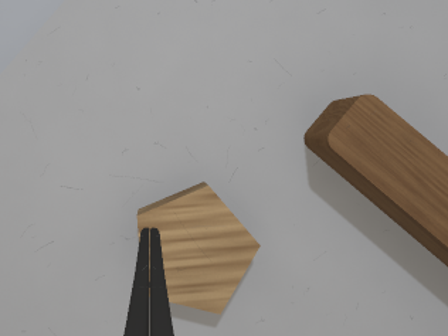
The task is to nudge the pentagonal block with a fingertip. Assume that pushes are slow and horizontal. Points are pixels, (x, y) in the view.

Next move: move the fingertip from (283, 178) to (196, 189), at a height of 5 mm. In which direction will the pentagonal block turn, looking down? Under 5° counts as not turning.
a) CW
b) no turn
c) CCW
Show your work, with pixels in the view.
In the view, it goes mostly left.
The center of mass is at (192, 246).
The push's line passes above the center of mass.
Pushing left, above the center of mass, turns it counterclockwise.
Answer: c
